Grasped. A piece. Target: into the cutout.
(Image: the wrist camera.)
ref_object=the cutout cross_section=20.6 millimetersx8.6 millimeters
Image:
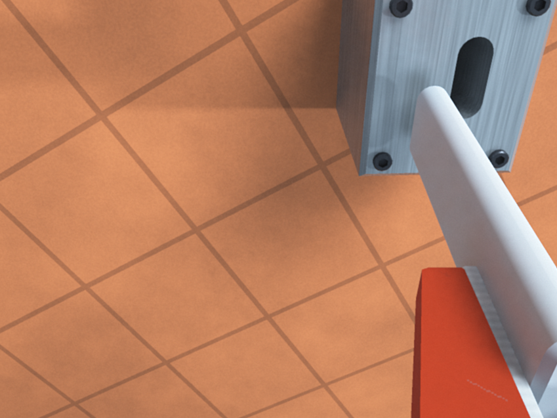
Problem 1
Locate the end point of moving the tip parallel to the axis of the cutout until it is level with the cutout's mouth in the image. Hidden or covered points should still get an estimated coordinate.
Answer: (421, 112)
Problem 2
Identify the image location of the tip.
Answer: (426, 121)
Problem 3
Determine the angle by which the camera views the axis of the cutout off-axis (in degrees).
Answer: 29 degrees
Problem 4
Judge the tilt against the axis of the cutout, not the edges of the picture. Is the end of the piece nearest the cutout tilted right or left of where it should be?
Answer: right
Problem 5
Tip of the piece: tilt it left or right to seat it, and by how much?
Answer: Left by 3°
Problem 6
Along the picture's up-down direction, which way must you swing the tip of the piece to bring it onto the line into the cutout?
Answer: Downward
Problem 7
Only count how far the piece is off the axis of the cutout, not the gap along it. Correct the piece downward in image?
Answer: No
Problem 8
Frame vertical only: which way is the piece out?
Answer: Toward the bottom
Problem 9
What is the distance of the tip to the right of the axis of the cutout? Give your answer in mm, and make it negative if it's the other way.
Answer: -11.0
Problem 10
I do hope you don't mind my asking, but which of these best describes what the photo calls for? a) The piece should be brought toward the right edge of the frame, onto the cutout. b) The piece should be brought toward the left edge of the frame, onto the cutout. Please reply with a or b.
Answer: a
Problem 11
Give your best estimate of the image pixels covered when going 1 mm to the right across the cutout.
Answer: 4.0
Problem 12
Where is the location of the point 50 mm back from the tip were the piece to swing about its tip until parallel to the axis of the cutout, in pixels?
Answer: (509, 245)
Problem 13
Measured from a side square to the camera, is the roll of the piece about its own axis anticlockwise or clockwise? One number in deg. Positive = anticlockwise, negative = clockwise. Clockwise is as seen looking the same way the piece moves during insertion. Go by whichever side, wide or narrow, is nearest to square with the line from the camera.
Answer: -32
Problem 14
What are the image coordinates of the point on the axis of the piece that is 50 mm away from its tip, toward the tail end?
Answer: (491, 252)
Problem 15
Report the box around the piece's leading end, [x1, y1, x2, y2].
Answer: [413, 89, 440, 151]
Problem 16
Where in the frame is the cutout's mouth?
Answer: (470, 79)
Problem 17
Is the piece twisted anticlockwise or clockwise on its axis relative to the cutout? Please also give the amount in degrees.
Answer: 0 degrees
